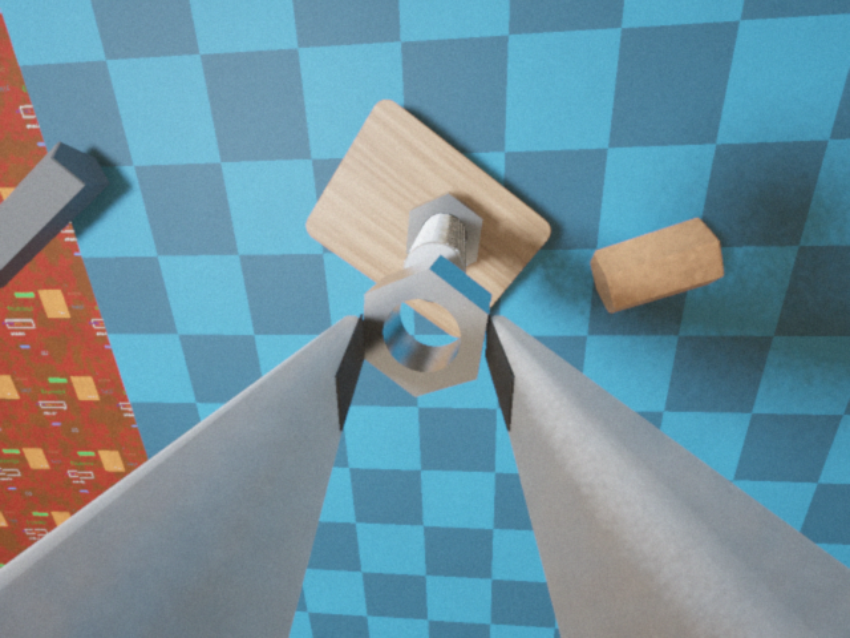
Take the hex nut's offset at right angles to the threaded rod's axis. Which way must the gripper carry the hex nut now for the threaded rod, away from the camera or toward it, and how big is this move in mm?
Toward the camera, 10.4 mm.
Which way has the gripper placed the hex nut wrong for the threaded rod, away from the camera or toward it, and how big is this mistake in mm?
Away from the camera, 10.4 mm.
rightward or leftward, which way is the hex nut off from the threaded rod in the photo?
rightward
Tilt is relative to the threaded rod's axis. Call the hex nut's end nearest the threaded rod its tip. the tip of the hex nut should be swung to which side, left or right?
left
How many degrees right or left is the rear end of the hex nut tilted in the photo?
7° left.
